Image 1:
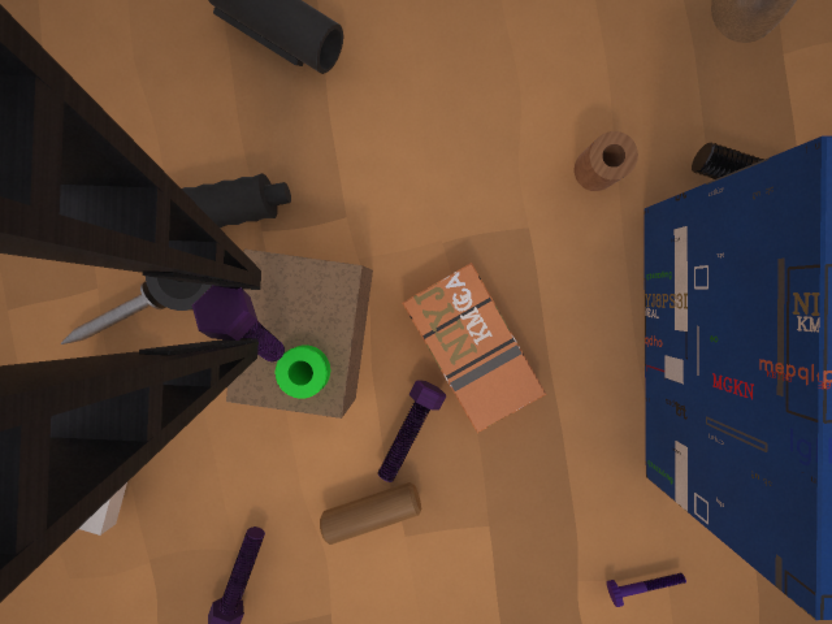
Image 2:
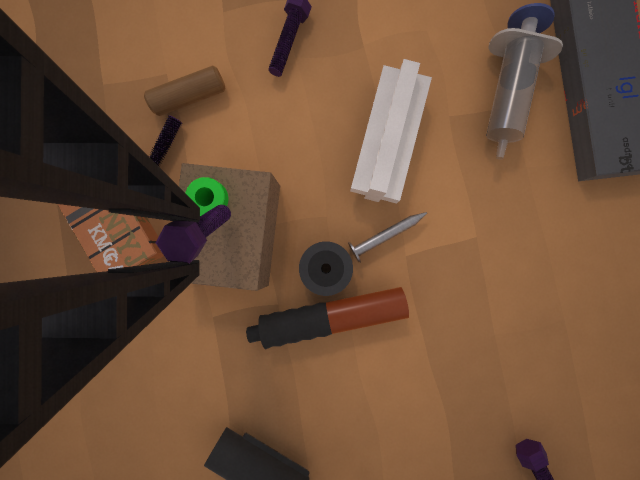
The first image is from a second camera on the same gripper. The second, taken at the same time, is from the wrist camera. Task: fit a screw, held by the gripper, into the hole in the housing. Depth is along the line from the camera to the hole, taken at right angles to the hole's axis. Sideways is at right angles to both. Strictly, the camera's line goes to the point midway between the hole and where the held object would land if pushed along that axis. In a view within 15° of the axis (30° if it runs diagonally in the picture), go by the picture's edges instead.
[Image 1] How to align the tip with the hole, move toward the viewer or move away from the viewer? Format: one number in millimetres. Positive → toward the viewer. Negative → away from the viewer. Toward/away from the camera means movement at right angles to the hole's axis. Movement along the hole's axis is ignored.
4.6
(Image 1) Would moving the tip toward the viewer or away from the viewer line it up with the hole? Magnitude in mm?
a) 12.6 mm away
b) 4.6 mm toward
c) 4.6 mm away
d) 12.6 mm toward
b
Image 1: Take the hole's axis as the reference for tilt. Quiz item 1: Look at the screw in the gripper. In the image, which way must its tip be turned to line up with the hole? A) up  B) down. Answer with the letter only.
A
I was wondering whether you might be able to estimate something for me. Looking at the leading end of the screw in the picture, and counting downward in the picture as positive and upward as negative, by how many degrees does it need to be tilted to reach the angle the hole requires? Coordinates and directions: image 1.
-18.8°
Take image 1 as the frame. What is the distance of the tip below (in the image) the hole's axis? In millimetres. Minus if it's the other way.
-10.9
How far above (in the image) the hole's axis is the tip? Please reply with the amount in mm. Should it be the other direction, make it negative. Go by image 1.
10.9
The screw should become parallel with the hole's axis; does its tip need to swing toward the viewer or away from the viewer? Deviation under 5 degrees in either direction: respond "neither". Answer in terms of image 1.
toward
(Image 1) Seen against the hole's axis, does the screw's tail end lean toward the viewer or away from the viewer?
toward
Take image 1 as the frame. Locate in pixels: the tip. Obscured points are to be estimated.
[273, 351]
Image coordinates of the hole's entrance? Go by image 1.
[300, 373]
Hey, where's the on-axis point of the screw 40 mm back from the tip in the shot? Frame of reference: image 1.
[224, 312]
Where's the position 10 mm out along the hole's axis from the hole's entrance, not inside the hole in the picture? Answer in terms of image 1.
[290, 378]
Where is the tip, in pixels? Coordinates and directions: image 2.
[222, 212]
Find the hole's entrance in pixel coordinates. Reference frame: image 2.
[204, 196]
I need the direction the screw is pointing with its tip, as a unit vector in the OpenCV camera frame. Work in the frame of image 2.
[0.04, -0.33, 0.94]
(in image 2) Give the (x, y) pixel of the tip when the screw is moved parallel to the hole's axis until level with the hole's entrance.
[223, 213]
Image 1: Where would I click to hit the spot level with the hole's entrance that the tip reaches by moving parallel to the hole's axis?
[275, 350]
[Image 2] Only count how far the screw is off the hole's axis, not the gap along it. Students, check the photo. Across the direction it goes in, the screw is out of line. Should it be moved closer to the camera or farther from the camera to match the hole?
Farther
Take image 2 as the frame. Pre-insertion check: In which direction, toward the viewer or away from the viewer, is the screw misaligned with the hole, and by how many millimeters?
Toward the viewer, 11.4 mm
